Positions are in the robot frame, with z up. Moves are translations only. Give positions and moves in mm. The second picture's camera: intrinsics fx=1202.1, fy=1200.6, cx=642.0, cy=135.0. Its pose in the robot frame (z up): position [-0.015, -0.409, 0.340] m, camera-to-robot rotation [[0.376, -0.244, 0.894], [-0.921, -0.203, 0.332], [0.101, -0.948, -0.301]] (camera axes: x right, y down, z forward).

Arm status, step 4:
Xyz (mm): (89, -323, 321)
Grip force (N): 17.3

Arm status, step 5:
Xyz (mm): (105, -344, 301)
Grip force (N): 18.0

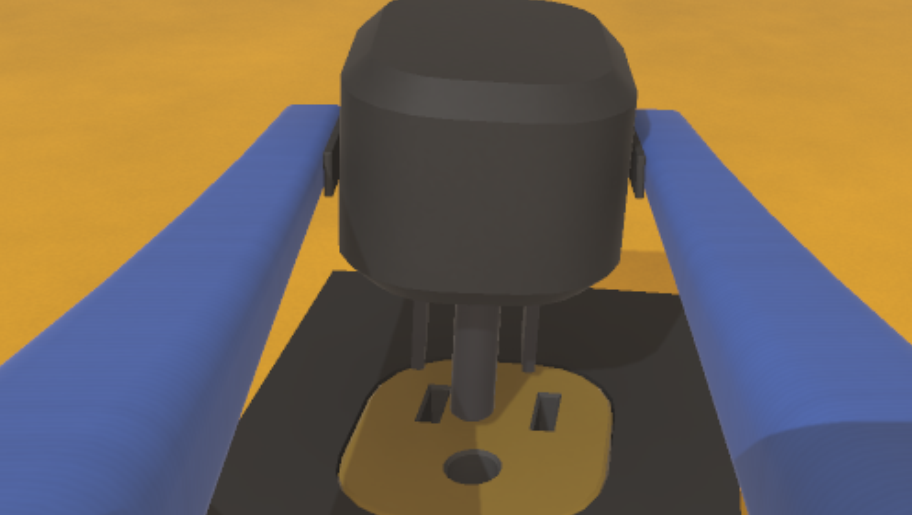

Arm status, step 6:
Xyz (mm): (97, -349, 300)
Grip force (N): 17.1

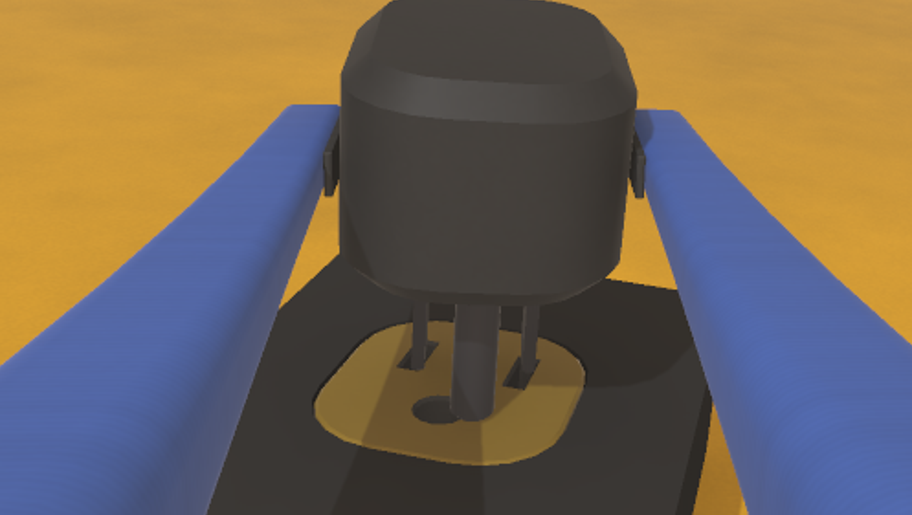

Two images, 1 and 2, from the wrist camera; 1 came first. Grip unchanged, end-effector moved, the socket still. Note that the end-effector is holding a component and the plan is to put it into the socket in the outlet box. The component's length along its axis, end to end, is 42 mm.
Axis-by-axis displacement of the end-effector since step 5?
(-8, -5, -1)
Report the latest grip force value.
17.1 N
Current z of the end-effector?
300 mm
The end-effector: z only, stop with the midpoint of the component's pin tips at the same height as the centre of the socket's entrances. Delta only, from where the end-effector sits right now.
(0, 0, -1)
